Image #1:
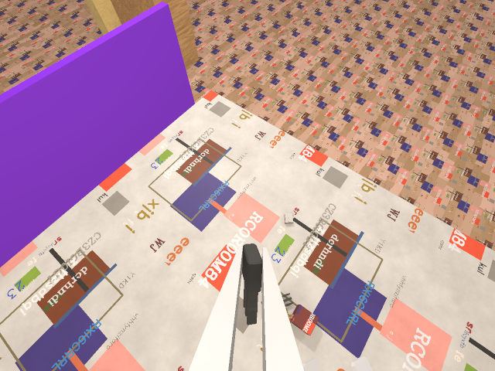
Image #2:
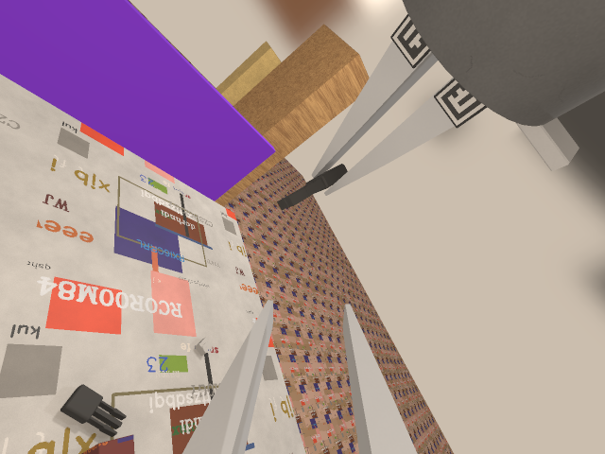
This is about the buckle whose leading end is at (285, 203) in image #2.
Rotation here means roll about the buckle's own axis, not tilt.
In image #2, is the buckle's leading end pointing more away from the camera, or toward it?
Toward

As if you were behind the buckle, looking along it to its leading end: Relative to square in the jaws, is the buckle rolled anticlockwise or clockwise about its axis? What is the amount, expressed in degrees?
13° anticlockwise

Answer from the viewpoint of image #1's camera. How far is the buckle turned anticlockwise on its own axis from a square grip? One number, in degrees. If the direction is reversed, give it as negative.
+13

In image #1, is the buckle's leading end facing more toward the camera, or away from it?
Away
